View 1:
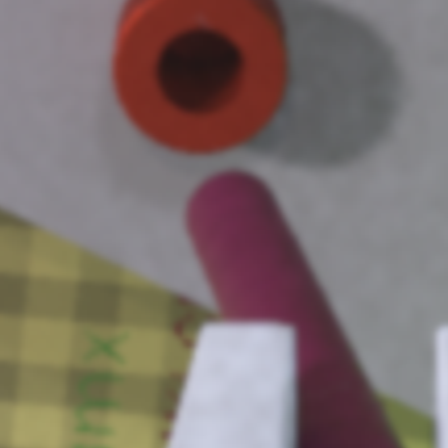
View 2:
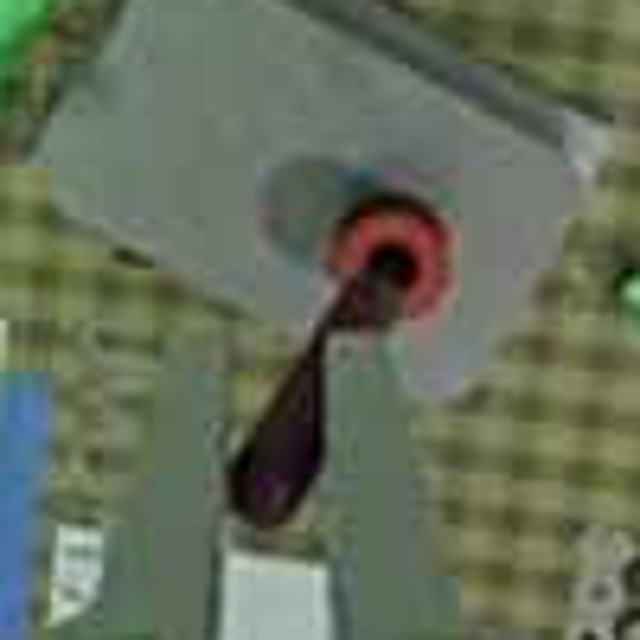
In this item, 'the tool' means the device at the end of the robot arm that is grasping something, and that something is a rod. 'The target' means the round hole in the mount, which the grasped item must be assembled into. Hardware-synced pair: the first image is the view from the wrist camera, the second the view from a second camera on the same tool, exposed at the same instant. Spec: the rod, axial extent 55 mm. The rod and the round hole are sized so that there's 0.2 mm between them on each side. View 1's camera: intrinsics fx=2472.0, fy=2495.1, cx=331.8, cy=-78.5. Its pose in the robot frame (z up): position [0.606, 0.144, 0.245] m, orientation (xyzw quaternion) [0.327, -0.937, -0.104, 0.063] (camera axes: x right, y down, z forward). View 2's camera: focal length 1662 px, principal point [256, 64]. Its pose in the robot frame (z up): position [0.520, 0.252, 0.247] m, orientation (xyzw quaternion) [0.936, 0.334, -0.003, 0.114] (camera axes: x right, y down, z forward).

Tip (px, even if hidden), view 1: [229, 210]
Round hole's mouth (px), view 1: [200, 71]
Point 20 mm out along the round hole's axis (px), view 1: [200, 145]
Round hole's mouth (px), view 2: [391, 268]
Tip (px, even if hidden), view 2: [371, 298]
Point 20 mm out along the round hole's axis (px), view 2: [390, 323]
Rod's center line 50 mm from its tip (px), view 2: [273, 470]
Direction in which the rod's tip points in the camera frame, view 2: [0.24, -0.18, 0.95]
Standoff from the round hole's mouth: 23.4 mm
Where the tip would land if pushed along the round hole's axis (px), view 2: [374, 237]
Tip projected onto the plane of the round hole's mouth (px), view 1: [227, 118]
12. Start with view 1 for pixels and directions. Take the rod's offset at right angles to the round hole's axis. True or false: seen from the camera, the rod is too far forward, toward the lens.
False
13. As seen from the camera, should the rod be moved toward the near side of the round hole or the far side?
near
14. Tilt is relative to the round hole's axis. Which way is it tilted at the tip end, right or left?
left
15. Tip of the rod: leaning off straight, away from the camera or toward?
Toward
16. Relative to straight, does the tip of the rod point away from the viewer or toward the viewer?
toward
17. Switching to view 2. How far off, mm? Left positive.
2.3 mm
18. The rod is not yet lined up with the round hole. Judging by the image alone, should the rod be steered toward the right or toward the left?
Toward the right
